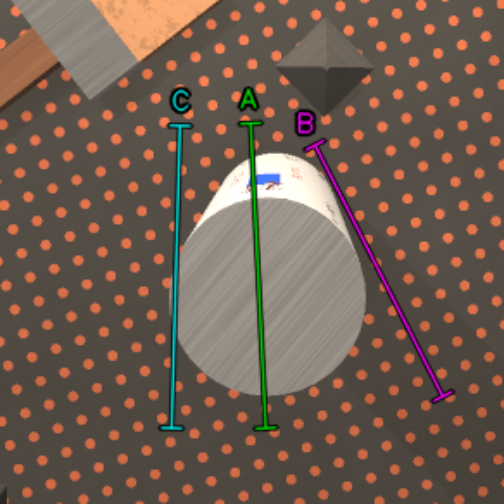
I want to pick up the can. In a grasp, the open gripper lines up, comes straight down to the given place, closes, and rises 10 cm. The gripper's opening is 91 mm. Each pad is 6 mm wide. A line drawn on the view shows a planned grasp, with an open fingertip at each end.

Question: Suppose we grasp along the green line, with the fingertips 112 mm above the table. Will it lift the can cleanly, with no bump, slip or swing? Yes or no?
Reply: Yes
